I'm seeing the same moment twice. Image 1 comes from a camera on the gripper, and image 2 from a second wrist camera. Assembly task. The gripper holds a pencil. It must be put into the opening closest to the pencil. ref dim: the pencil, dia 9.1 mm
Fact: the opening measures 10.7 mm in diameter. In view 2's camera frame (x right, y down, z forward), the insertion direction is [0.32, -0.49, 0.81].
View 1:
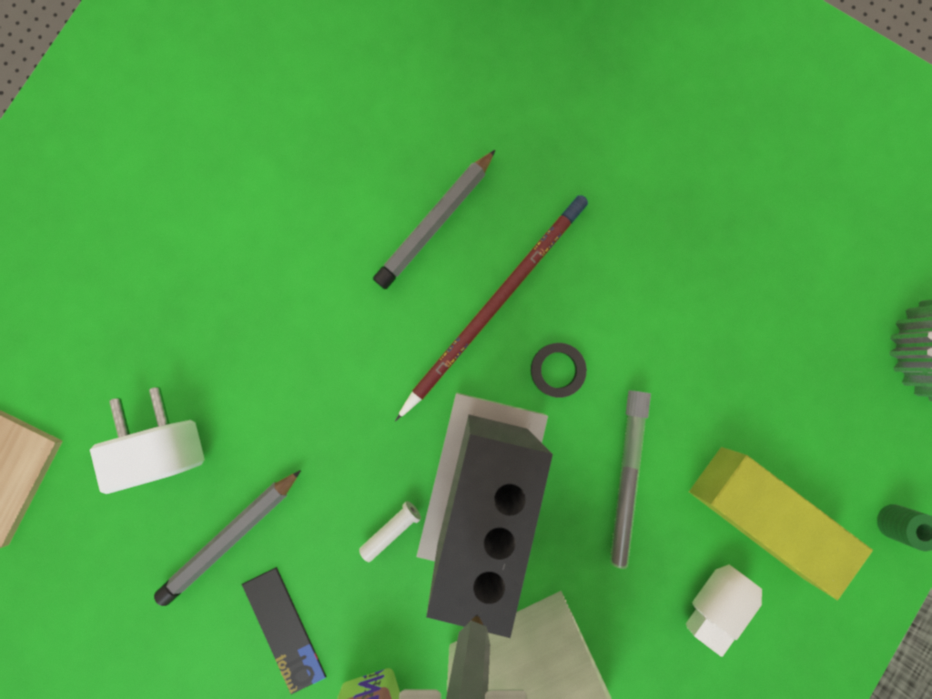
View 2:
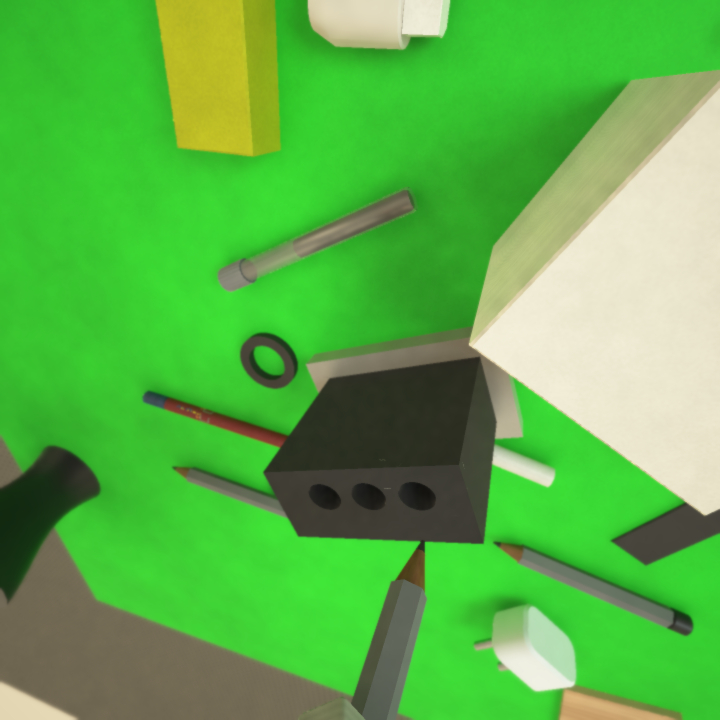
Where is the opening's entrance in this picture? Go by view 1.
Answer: [489, 587]
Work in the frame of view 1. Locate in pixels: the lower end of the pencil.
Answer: [477, 616]
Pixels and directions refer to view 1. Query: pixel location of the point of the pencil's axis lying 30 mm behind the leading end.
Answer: [469, 677]
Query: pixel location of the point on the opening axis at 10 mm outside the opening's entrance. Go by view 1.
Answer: [491, 605]
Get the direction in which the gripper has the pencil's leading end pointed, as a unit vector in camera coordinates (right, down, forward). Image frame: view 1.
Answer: [0.08, 0.16, 0.98]
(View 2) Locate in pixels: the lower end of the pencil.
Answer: [423, 541]
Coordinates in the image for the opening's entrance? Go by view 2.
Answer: [416, 496]
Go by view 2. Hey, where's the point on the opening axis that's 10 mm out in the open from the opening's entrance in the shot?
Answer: [408, 525]
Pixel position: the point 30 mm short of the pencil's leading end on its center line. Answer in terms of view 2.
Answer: [385, 670]
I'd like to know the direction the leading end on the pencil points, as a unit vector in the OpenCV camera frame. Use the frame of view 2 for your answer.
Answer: [0.37, -0.60, 0.71]
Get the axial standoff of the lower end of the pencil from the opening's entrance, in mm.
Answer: 12 mm
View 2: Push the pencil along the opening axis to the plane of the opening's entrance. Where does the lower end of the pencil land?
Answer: [431, 506]
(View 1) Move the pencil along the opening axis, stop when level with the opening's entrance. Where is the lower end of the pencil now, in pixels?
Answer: [476, 594]
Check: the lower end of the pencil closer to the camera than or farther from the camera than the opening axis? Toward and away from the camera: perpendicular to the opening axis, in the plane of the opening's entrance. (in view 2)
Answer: farther
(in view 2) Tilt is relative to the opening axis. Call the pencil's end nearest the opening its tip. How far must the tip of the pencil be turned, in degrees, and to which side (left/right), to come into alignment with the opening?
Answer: 2 degrees, left
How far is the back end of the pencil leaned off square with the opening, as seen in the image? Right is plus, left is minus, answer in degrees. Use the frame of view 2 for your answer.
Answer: -2°
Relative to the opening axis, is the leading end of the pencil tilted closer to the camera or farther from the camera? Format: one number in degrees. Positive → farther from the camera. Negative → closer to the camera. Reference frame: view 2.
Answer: -9
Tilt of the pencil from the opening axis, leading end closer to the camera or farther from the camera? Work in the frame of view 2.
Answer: closer
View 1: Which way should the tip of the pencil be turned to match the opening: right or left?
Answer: Left
